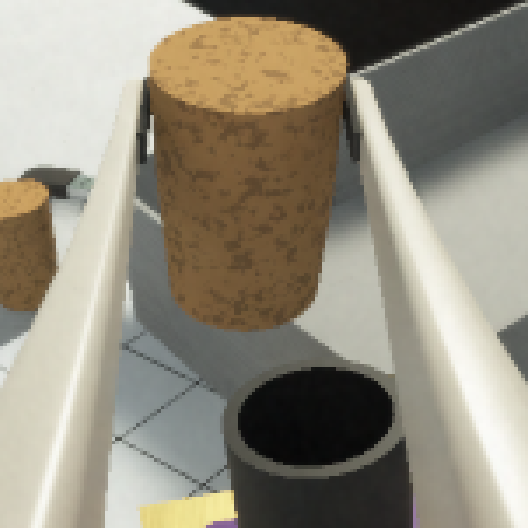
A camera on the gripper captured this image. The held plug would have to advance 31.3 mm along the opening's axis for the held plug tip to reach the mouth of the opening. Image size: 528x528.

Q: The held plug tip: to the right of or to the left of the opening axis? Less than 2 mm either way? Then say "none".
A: left
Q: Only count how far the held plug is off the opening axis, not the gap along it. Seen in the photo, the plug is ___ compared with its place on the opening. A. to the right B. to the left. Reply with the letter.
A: B
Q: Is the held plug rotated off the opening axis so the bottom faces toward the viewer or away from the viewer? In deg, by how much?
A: away, 7 degrees
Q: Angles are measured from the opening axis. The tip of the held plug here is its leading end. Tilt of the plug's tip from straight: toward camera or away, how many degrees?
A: Away, 7°
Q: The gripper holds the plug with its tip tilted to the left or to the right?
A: The tip is tilted to the left.
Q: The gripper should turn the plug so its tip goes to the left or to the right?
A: So the tip goes to the right.
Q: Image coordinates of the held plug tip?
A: (244, 282)
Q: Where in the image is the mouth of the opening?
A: (315, 414)
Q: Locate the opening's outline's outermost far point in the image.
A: (308, 368)
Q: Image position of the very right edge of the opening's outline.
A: (393, 404)
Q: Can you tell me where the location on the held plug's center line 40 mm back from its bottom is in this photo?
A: (247, 77)
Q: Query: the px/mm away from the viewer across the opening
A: 3.5
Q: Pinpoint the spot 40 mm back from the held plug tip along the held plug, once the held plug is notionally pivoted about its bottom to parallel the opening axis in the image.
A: (217, 65)
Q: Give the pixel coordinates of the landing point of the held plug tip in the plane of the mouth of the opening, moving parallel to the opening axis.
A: (261, 420)
